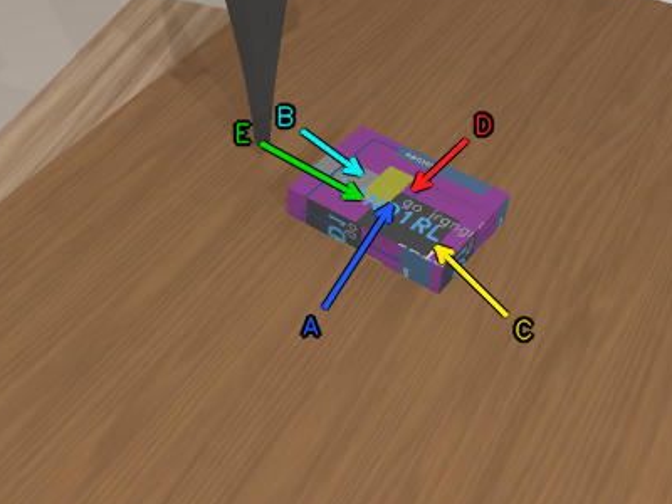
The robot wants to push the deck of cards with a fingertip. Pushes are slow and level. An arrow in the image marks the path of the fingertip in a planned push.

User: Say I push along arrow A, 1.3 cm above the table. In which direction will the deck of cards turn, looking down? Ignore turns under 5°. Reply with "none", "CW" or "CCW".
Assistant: none
